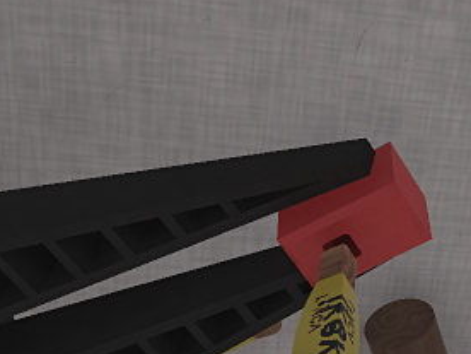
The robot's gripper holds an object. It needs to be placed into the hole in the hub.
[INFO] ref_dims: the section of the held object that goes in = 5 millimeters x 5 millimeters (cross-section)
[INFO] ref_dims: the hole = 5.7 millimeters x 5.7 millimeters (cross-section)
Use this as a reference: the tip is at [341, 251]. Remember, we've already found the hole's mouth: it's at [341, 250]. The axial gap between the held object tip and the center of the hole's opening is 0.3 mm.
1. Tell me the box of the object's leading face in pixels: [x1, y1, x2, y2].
[331, 243, 350, 258]
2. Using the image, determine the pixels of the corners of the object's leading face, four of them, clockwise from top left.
[331, 247], [344, 243], [350, 254], [338, 258]
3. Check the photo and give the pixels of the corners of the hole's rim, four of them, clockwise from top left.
[320, 245], [347, 232], [363, 254], [336, 267]
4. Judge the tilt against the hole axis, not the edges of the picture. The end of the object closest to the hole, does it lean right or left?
It leans right.
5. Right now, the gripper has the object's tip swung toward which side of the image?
Right
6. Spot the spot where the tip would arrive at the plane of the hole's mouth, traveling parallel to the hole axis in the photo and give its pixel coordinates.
[341, 249]
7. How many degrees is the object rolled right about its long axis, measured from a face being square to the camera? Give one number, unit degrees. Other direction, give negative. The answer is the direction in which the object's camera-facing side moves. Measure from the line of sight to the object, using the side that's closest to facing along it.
-34
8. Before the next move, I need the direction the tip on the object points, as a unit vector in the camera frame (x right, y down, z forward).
[0.00, -0.53, 0.85]
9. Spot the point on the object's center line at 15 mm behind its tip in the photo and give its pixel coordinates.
[333, 301]
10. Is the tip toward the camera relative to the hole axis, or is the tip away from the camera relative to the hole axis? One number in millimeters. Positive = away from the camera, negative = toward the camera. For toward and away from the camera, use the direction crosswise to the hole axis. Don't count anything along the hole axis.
0.0
